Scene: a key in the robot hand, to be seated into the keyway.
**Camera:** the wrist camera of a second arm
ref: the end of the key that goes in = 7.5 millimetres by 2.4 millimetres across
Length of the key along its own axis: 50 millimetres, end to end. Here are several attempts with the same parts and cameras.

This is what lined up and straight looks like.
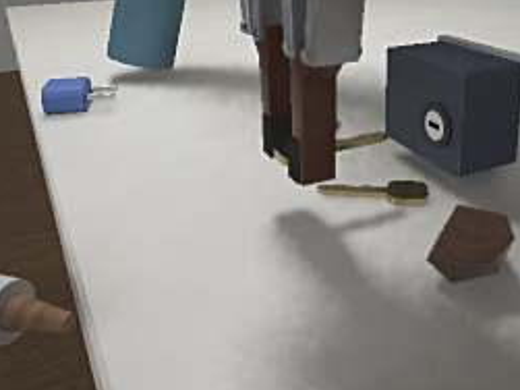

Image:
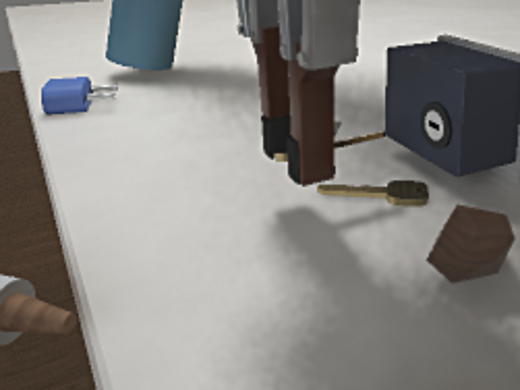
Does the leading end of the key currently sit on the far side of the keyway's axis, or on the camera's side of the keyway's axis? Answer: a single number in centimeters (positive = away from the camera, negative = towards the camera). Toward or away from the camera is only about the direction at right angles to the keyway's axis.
0.21
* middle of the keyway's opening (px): (434, 125)
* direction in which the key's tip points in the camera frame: [0.89, -0.16, 0.43]
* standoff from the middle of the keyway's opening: 2.52 cm
